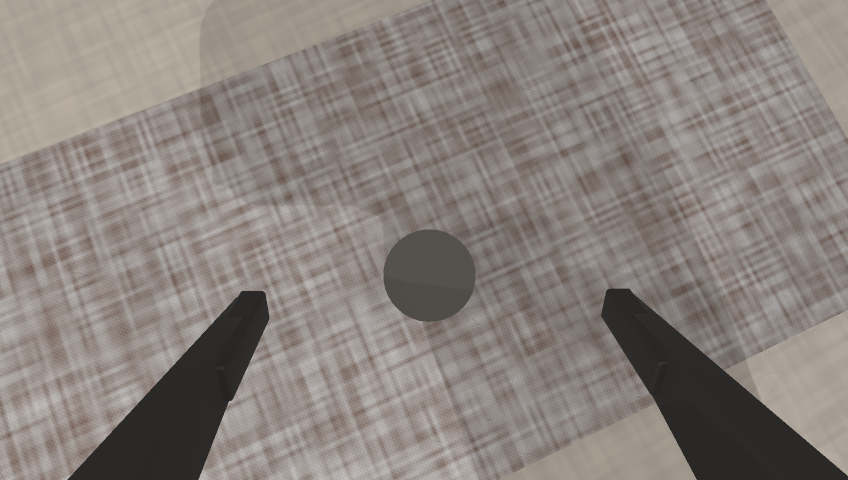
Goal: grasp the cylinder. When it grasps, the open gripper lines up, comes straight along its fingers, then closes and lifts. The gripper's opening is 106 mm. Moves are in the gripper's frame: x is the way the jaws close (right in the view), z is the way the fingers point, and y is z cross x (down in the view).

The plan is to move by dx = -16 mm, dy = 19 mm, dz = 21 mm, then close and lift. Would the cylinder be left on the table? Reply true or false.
true

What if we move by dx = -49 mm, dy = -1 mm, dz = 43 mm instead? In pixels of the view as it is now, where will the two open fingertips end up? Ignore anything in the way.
[169, 240] and [440, 239]

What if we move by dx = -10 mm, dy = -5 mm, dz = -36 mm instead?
[180, 373] and [618, 367]

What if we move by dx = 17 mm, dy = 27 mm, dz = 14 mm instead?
[335, 344] and [620, 341]

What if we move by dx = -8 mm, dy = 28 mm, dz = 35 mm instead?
[282, 314] and [540, 312]

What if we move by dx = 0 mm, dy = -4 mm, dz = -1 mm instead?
[265, 297] and [606, 294]

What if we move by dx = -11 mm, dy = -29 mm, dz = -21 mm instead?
[183, 255] and [611, 253]

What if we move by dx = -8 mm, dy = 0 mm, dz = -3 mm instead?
[240, 311] and [583, 309]

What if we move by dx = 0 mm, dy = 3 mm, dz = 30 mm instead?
[291, 266] and [571, 265]
